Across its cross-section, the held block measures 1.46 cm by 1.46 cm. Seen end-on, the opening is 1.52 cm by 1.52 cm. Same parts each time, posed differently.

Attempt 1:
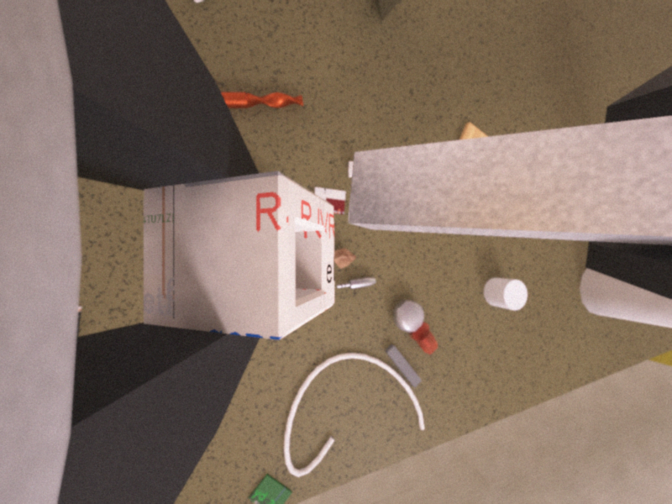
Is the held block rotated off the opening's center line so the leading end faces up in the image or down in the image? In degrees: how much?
up, 5°

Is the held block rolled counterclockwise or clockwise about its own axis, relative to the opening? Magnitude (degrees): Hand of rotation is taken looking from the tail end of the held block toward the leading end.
counterclockwise, 1°

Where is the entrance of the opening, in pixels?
x=313, y=260

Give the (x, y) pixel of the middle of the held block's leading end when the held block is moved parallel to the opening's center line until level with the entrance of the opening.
x=321, y=199

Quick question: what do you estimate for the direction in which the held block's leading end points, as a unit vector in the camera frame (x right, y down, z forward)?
[-0.88, -0.10, 0.47]

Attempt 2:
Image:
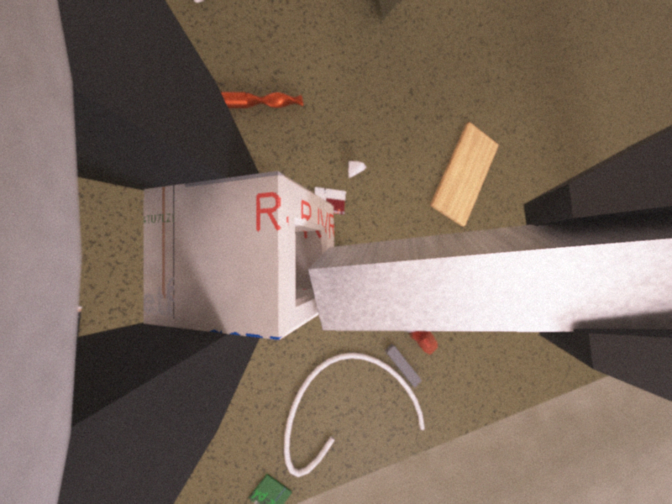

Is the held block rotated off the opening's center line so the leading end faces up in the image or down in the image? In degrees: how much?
down, 5°

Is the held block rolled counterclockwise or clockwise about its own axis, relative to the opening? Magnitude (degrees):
counterclockwise, 19°

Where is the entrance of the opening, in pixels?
x=313, y=260

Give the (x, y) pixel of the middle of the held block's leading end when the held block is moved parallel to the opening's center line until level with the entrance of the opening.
x=320, y=285

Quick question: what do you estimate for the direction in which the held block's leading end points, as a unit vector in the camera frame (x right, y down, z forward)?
[-0.95, 0.10, 0.31]

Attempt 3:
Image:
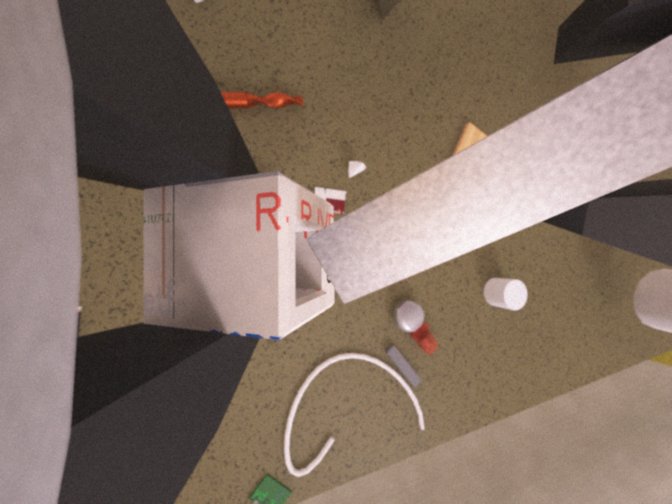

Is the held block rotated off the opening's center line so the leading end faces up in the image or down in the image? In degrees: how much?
down, 25°

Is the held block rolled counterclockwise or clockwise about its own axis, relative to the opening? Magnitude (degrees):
counterclockwise, 17°

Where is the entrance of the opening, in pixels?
x=313, y=260

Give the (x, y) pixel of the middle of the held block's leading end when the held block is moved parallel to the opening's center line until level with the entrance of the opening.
x=313, y=260

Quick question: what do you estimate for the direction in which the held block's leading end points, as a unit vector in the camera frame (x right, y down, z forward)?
[-0.84, 0.43, 0.32]

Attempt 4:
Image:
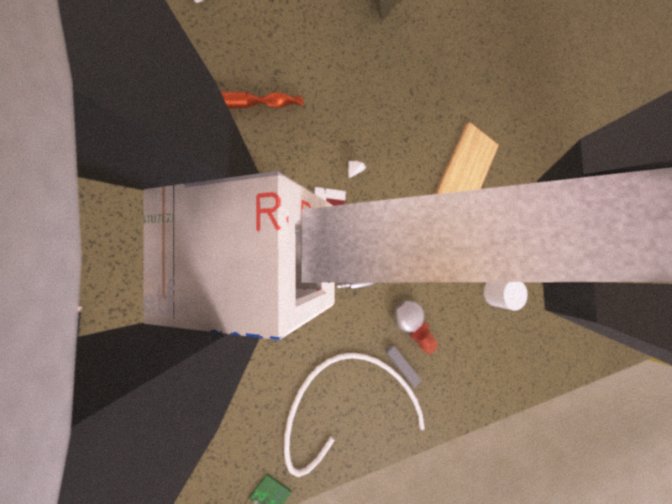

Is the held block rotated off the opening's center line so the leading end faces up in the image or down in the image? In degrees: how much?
down, 2°

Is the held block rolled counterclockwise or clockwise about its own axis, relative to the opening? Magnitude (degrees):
clockwise, 6°

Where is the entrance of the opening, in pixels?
x=313, y=260

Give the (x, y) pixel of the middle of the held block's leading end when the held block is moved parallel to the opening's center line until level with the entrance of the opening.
x=313, y=250

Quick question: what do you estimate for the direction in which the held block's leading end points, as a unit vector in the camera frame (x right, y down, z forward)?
[-0.95, 0.04, 0.32]
